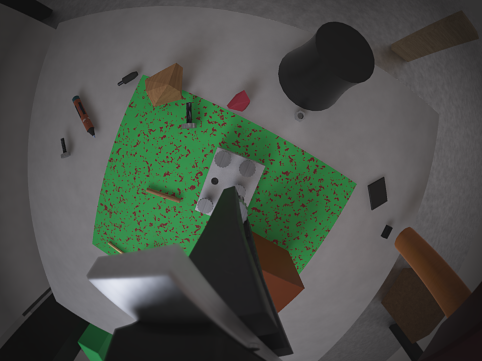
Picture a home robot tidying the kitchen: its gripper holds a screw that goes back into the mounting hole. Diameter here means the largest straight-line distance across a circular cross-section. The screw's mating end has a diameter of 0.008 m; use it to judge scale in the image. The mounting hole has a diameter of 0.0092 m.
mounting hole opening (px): (214, 181)
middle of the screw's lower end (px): (239, 199)
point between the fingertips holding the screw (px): (237, 206)
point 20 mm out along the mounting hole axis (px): (212, 184)
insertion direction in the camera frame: [-0.01, -0.20, 0.98]
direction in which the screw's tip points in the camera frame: [0.13, -0.17, 0.98]
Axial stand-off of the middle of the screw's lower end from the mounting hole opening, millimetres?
Hard to tell when looking along the axis: roughly 69 to 93 mm. A side view would settle it.
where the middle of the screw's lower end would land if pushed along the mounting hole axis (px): (238, 180)
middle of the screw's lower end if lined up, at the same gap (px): (204, 200)
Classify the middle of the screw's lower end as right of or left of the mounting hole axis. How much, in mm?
right, 29.0 mm
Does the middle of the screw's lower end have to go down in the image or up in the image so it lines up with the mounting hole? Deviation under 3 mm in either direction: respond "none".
none
